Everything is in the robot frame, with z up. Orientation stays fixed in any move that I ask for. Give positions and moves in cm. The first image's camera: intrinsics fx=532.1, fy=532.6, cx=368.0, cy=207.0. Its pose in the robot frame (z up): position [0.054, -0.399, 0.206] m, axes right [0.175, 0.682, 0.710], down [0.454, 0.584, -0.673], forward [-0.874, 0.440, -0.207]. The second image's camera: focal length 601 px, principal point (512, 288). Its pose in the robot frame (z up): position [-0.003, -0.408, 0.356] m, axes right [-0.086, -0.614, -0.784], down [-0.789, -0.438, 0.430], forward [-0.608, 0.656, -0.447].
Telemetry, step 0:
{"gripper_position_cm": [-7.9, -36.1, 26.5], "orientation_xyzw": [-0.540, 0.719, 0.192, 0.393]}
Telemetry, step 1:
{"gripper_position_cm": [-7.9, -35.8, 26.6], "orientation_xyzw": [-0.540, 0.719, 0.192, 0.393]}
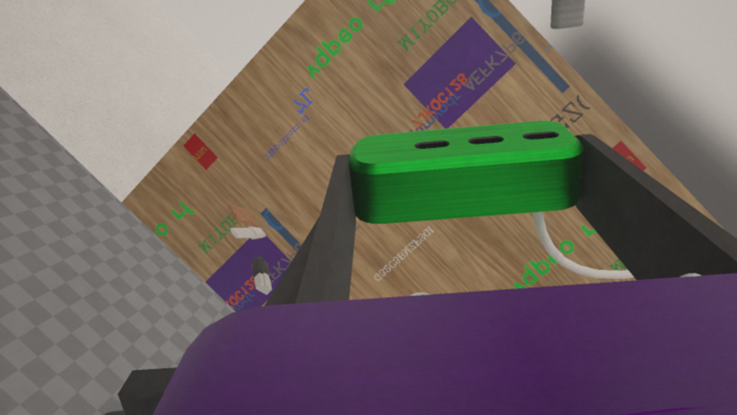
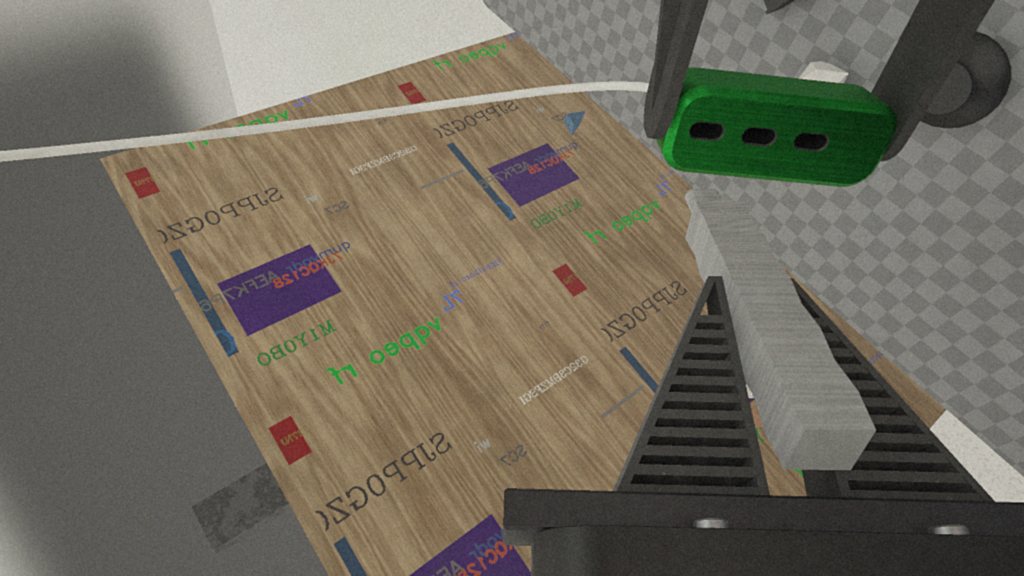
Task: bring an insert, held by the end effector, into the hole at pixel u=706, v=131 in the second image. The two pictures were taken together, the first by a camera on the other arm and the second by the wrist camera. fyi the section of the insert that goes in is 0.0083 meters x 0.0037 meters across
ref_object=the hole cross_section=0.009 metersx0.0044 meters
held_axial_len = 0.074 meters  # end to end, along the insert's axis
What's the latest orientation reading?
[-0.540, 0.719, 0.192, 0.393]
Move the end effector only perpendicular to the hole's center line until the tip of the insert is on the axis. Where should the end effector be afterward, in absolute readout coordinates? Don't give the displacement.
[-7.5, -36.3, 26.0]
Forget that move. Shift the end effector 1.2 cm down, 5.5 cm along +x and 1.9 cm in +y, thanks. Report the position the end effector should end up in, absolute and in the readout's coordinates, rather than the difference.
[-2.4, -33.9, 25.4]
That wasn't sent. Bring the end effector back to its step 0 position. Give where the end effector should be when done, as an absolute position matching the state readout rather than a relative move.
[-7.9, -36.1, 26.5]
